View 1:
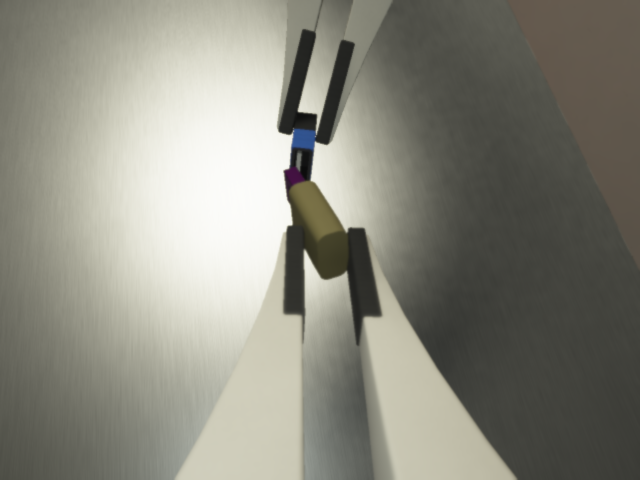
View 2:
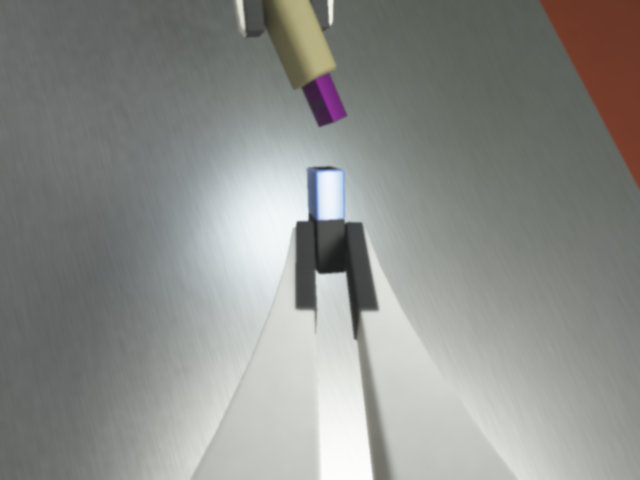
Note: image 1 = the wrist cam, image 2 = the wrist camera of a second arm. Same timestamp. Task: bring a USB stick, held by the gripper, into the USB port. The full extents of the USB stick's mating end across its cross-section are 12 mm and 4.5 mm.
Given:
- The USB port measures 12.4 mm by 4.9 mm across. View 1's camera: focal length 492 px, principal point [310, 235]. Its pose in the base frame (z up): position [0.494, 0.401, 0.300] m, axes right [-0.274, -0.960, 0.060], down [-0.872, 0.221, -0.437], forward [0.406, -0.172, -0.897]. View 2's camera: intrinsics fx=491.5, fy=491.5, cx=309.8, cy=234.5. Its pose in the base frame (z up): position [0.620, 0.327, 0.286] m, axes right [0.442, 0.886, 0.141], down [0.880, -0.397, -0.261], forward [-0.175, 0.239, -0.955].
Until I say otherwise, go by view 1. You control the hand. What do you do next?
Tilt the USB stick's back end 23° left, pivoting on its tip. Turn it 10° clockwise, as seen from its back end. Move the USB stick 2.4 mm right and 0.9 mm away from the camera. Then guide it straight in.
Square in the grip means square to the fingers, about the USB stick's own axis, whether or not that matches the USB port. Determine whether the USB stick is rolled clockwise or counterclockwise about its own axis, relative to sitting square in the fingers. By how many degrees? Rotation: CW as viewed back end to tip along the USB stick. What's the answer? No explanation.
counterclockwise, 7°
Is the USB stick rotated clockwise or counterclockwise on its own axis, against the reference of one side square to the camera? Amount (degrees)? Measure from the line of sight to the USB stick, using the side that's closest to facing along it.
clockwise, 19°
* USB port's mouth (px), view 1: [300, 167]
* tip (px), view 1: [291, 183]
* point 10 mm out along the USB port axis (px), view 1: [298, 182]
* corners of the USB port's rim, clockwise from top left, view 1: [295, 150], [309, 151], [306, 183], [292, 182]
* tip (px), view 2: [332, 122]
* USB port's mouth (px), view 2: [324, 168]
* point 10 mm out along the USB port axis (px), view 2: [323, 131]
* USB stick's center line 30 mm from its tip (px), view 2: [286, 13]
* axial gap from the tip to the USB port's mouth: 12.5 mm
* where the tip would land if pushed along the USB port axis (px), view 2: [333, 168]
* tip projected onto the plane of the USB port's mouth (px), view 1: [294, 164]
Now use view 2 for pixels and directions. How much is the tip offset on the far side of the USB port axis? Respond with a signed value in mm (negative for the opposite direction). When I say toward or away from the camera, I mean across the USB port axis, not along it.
-0.5
